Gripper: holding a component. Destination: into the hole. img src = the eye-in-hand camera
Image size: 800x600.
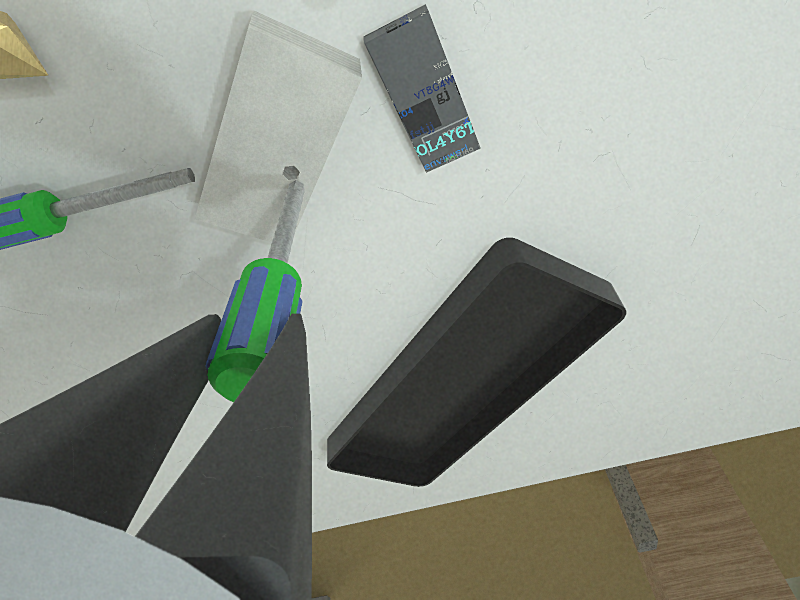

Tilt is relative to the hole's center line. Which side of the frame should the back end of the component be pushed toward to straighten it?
Right

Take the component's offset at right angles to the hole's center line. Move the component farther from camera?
No

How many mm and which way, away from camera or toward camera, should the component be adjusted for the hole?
3.6 mm toward the camera.

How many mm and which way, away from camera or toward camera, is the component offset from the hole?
3.6 mm away from the camera.

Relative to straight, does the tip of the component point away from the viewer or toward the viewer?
away

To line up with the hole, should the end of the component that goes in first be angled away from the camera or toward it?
toward

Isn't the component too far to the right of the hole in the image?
Yes

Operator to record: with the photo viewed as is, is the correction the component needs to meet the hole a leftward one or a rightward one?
Leftward

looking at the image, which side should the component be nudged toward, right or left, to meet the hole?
left
